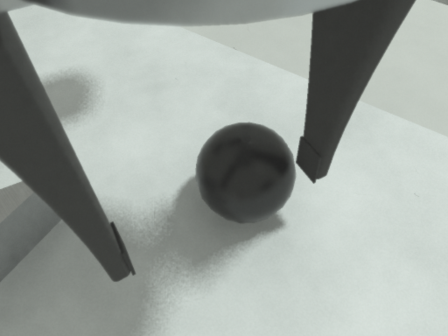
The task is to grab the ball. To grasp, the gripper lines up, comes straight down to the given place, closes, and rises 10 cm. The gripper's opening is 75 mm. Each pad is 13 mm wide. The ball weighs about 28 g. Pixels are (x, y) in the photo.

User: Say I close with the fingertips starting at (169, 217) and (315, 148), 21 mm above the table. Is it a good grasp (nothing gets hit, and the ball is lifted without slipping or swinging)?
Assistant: Yes.
